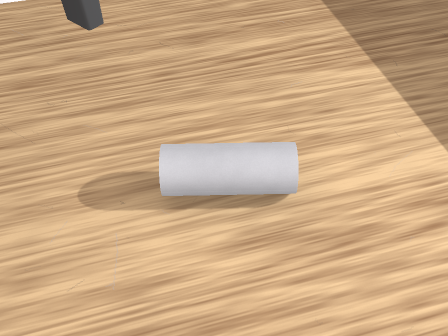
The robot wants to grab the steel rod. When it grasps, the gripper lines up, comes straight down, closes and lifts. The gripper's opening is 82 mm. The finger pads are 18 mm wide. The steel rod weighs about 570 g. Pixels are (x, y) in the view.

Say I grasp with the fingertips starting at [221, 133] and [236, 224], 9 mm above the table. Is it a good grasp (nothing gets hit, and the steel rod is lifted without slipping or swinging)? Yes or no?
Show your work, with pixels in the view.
Way in: clear.
The fingers overlap it by 24 mm from their tips.
Width at the pads: 34 mm
Once gripped, the pads press on it about 5° from head-on.
Weight: about 570 g
Center of mass: [228, 168], 0 mm horizontally from the middle of where it's gripped
The pads can hold that.
Answer: Yes
